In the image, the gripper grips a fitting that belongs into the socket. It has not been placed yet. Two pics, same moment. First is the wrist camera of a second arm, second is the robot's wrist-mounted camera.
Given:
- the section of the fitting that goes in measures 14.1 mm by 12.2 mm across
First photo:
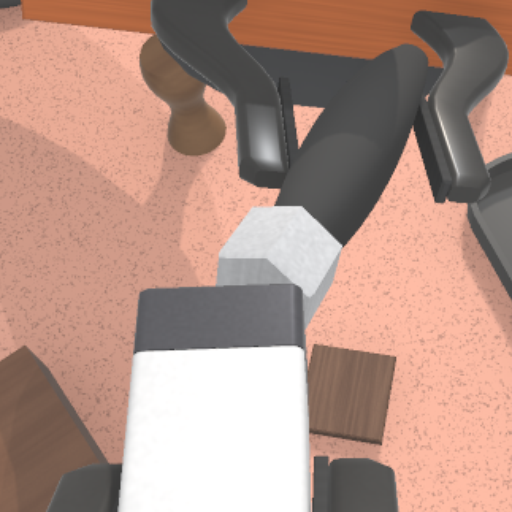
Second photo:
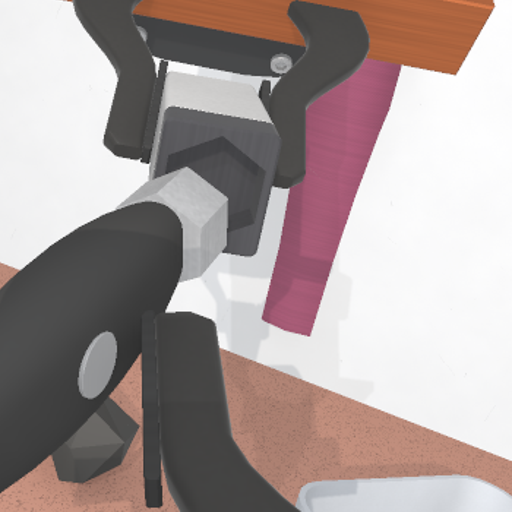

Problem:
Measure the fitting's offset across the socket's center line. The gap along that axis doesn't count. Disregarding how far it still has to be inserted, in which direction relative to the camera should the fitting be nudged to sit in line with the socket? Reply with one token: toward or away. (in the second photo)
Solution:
toward
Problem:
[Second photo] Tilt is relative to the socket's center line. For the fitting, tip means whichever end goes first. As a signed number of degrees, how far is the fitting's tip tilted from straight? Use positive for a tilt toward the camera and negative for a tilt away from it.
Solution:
+4°
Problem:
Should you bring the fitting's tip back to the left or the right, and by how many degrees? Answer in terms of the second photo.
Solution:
The left, 27°
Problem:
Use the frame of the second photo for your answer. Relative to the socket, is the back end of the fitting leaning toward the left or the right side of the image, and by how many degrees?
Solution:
Toward the left side, 27 degrees
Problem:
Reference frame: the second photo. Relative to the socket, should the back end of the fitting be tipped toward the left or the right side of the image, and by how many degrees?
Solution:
Toward the right side, 27 degrees
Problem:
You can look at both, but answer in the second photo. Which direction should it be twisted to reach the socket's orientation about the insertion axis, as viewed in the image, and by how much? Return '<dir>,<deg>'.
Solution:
clockwise,9
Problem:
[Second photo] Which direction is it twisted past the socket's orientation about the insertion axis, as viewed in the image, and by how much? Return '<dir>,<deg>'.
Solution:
counterclockwise,9
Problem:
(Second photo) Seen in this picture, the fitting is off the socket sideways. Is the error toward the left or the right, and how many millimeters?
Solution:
Toward the left, 4 mm
